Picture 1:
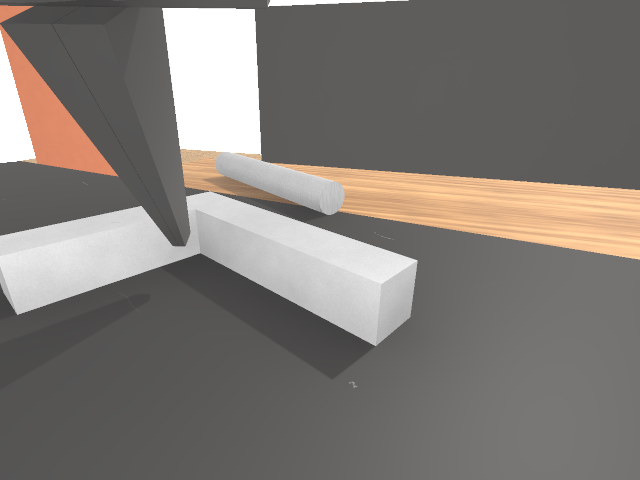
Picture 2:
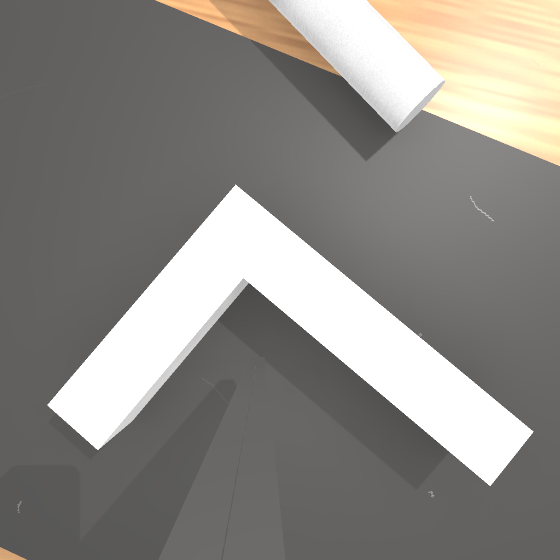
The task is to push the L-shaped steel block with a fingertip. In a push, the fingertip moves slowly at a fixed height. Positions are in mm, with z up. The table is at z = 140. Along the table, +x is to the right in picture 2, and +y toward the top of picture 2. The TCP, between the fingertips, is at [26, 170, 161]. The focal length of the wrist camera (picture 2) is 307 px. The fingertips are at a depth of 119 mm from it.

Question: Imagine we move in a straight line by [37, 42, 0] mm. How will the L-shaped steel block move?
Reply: It slides along with almost no turn.

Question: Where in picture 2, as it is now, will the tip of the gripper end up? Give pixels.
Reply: [352, 257]
